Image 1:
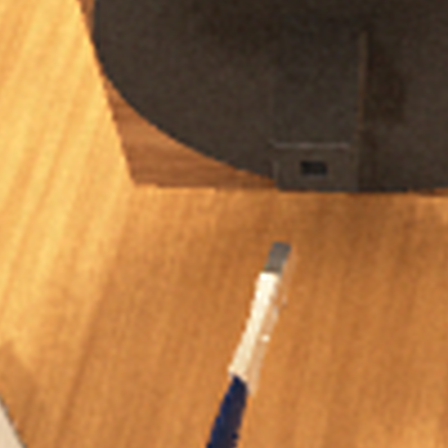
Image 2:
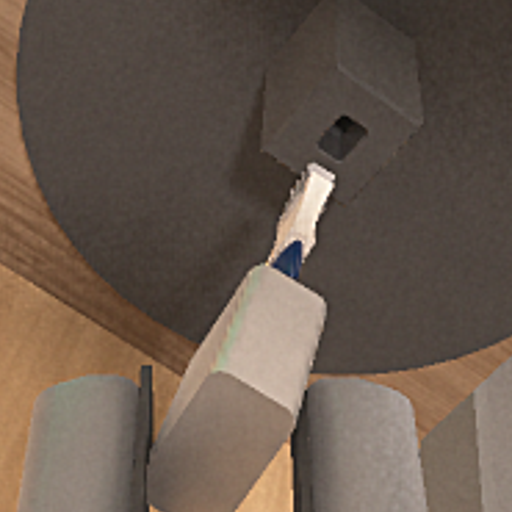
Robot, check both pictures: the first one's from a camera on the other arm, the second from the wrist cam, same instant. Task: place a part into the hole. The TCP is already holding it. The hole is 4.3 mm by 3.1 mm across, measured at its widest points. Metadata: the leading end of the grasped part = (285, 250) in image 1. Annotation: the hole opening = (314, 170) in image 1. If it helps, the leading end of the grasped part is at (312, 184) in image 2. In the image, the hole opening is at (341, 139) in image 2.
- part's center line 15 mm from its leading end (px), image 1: (250, 355)
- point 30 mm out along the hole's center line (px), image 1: (296, 391)
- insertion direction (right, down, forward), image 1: [0.05, -0.83, 0.56]
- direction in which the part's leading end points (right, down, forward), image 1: [0.24, -0.77, 0.59]
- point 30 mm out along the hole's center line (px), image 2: (345, 312)
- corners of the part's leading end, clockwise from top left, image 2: (311, 160), (336, 175), (314, 208), (289, 193)
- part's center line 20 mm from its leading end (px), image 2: (282, 269)
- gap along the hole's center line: 11.1 mm
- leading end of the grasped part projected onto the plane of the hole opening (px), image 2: (313, 128)
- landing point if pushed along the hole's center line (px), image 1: (292, 172)
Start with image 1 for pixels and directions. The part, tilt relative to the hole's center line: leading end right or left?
right
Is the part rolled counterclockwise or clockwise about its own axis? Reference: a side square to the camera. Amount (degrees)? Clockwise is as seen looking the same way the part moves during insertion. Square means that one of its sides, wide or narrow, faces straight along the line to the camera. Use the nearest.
Unclear from this view: somewhere between 40° clockwise and 28° counterclockwise. I'd look again from closer, or from another side.
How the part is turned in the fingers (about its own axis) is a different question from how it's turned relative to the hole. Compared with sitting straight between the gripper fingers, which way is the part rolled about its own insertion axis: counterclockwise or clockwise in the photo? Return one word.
clockwise
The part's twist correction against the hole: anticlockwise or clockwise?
The twist correction is clockwise.
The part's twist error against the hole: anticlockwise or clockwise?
The twist error is anticlockwise.
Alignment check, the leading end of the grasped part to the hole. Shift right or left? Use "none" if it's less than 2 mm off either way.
right
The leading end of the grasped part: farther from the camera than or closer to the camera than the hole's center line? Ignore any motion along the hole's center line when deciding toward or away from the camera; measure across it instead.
farther
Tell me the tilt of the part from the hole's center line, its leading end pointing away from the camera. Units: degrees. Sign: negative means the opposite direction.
2
